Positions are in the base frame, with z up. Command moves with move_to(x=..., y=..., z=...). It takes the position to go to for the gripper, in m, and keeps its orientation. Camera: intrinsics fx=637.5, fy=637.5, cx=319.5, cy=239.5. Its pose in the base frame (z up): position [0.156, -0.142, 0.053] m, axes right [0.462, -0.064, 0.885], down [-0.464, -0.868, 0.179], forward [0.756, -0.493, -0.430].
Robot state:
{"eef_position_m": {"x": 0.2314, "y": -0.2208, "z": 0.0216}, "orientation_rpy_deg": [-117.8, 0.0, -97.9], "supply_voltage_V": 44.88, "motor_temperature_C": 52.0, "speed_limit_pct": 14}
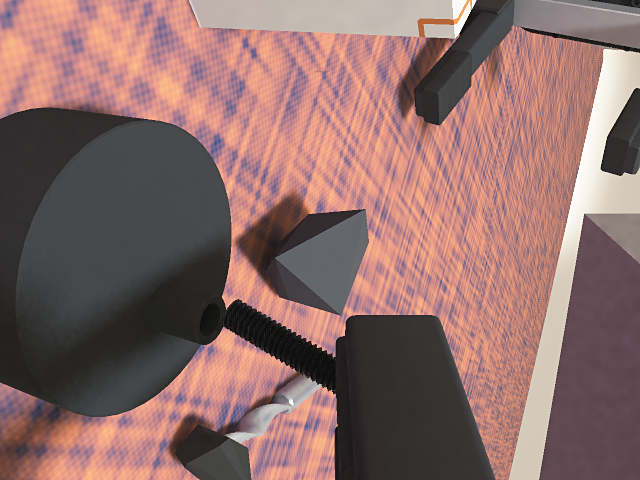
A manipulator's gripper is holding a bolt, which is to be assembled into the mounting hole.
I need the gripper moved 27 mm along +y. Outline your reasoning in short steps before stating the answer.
Now at {"x": 0.2314, "y": -0.2208, "z": 0.0216}
Move by {"x": 0.0000, "y": 0.0270, "z": 0.0000}
x: 0.2314 + 0.0000 = 0.2314
y: -0.2208 + 0.0270 = -0.1938
z: 0.0216 + 0.0000 = 0.0216
So: move_to(x=0.2314, y=-0.1938, z=0.0216)
